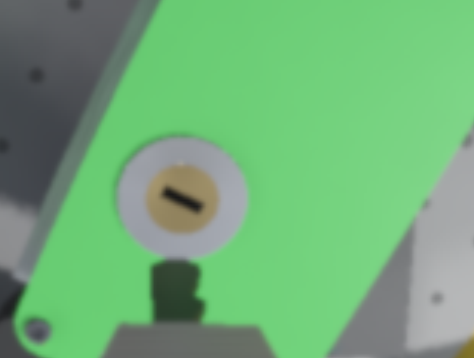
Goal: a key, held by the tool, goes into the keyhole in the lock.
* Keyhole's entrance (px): (182, 199)
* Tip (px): (174, 263)
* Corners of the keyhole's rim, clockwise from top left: (165, 184), (205, 203), (199, 214), (159, 196)
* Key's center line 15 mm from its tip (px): (179, 303)
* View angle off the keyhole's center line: 17 degrees
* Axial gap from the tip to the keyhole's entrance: 2.84 cm
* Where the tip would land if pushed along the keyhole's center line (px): (176, 209)

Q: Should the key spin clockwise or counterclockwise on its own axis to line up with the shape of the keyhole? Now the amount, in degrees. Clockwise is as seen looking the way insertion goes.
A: Clockwise, 25 degrees

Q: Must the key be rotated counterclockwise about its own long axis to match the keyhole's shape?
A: No

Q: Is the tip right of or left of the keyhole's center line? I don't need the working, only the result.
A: Left

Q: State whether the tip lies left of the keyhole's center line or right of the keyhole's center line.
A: Left

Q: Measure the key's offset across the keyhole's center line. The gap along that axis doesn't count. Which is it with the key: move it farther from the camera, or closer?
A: Move it closer to the camera, 2.0 mm.

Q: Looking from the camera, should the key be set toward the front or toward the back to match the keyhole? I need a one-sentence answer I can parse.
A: It should be set toward the front.

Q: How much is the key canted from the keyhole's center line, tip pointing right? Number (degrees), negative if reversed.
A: -3

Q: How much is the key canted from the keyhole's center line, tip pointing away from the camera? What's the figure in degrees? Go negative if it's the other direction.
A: 0
